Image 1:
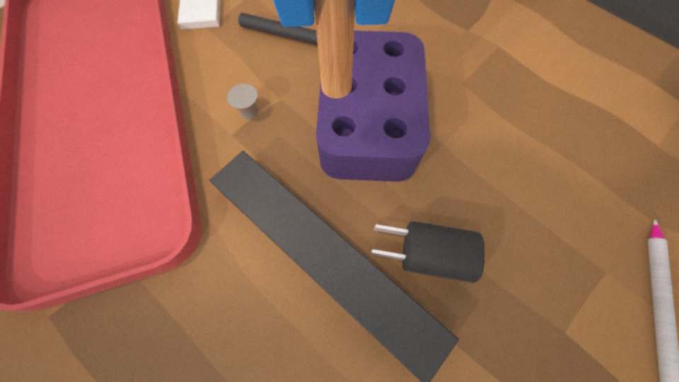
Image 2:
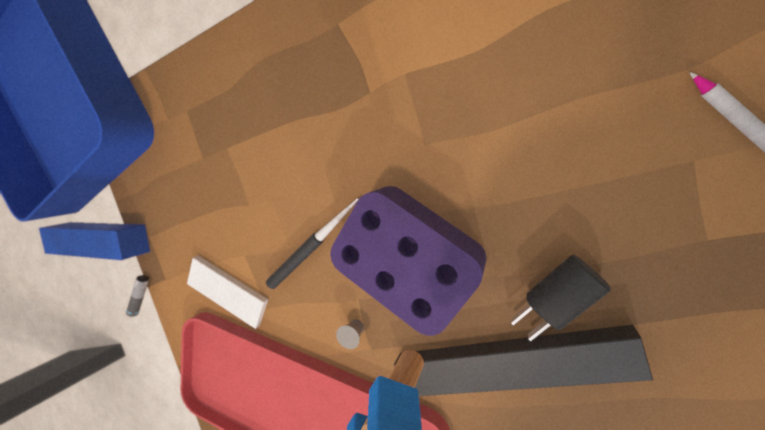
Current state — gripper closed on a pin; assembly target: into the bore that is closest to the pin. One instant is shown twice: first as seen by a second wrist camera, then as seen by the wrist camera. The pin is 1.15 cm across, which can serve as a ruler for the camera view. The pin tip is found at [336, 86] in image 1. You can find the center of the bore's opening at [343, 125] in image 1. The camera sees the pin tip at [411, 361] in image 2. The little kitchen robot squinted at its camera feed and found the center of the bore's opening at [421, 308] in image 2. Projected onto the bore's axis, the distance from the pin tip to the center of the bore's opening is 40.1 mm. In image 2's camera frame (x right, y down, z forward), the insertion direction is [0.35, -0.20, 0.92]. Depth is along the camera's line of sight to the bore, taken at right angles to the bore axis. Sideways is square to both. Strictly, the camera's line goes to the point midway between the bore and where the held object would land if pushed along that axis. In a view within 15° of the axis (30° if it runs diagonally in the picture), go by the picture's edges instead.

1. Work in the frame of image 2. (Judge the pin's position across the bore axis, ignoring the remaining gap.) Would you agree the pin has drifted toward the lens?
No
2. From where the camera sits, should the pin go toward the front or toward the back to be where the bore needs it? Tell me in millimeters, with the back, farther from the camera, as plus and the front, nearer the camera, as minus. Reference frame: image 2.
-3.9 mm
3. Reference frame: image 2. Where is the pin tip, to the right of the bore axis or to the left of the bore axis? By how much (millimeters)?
8.1 mm right
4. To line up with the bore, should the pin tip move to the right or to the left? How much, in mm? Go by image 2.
8.1 mm left
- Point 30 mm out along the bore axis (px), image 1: [344, 85]
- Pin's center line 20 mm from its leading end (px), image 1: [335, 44]
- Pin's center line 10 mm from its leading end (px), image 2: [405, 373]
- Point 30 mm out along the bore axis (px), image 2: [406, 334]
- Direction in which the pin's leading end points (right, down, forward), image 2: [0.35, -0.20, 0.92]
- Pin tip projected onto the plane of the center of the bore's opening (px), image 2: [430, 321]
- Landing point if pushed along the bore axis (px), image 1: [337, 140]
